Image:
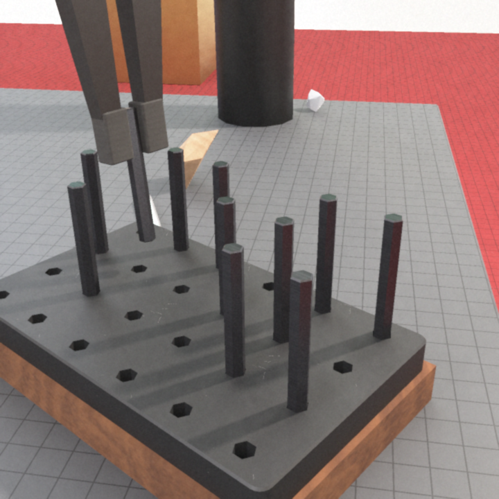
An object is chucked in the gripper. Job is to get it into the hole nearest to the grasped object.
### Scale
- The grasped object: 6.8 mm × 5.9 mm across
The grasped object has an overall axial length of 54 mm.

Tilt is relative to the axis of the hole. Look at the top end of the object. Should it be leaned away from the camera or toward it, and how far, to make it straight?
Toward the camera, 9 degrees
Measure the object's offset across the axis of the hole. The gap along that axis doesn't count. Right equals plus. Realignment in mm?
-5 mm
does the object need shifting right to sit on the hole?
no
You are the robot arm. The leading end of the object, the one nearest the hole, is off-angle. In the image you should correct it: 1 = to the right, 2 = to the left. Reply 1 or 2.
2
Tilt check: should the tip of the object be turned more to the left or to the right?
left
